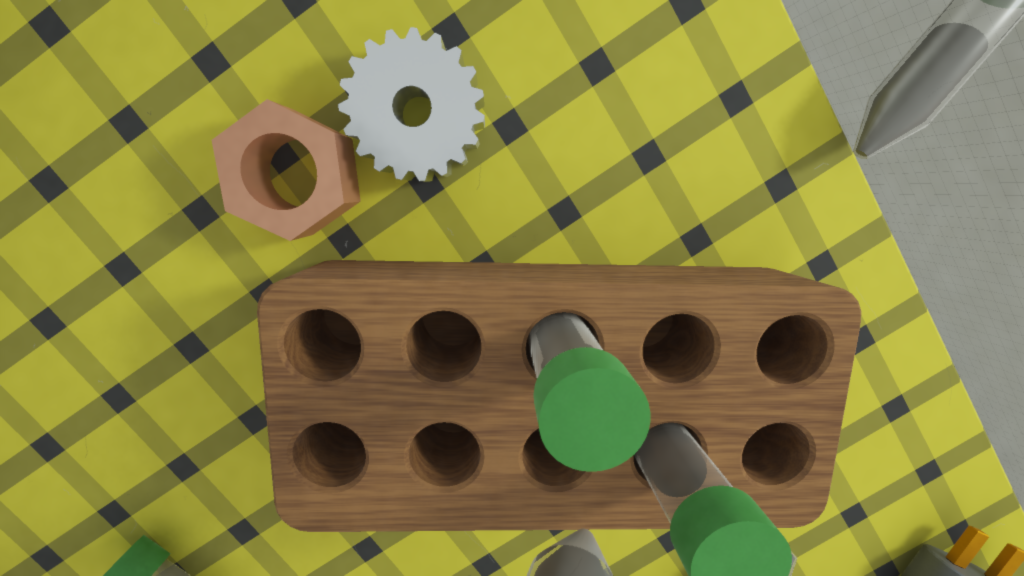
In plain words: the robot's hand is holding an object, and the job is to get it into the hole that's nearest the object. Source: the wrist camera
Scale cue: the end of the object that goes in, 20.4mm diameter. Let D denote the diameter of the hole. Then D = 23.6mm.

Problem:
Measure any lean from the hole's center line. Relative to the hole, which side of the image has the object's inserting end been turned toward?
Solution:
Right

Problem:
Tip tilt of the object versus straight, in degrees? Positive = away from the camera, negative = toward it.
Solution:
+10°

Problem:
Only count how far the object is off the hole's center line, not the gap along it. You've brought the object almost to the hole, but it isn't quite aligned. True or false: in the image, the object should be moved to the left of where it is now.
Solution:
True

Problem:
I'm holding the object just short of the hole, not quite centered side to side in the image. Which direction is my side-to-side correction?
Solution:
Leftward.

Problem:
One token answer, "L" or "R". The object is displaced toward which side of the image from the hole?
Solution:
R

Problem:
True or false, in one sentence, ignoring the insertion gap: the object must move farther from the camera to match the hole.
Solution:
False, it must not move farther from the camera.

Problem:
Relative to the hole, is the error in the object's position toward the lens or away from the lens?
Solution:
Away from the lens

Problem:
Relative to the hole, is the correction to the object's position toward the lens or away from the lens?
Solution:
Toward the lens
